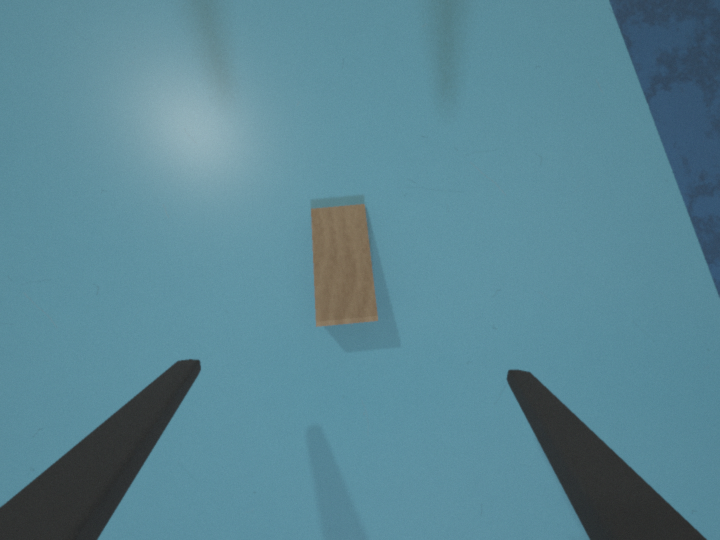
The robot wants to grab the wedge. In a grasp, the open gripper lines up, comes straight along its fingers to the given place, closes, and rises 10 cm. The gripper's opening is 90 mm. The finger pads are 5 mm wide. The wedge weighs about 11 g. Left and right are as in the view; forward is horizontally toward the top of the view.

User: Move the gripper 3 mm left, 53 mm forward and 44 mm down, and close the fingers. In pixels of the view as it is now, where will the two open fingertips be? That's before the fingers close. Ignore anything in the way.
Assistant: (238, 218) and (457, 225)

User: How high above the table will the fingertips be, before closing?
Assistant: 22 mm

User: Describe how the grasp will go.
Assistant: The fingers miss it, and close on air.

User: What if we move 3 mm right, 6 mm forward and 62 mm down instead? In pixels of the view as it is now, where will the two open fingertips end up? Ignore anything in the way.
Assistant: (259, 332) and (462, 339)
